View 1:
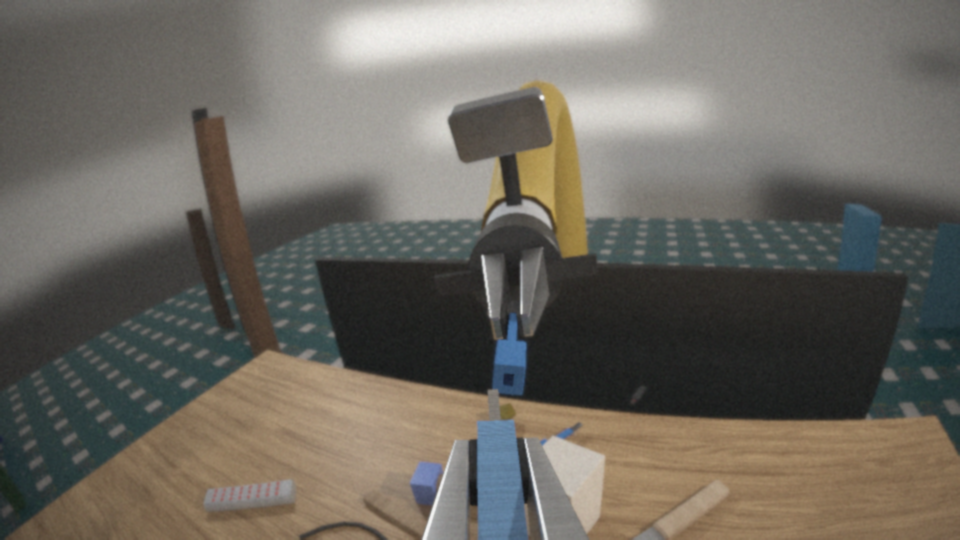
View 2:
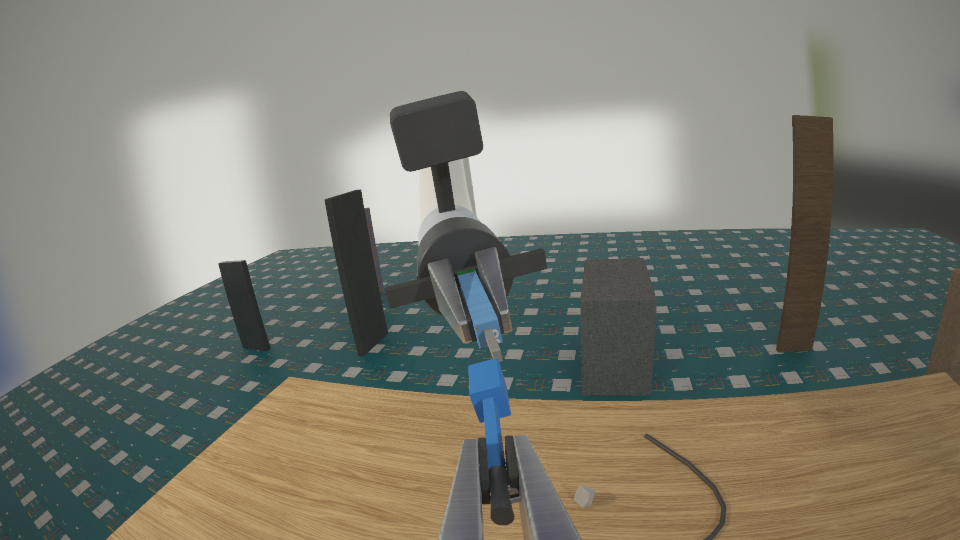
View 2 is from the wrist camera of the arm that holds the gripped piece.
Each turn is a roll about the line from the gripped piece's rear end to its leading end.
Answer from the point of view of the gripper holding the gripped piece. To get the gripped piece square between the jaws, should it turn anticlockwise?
no

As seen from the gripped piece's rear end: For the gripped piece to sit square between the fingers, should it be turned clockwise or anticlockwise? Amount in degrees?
clockwise, 13 deg

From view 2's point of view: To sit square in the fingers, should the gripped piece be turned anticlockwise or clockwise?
clockwise
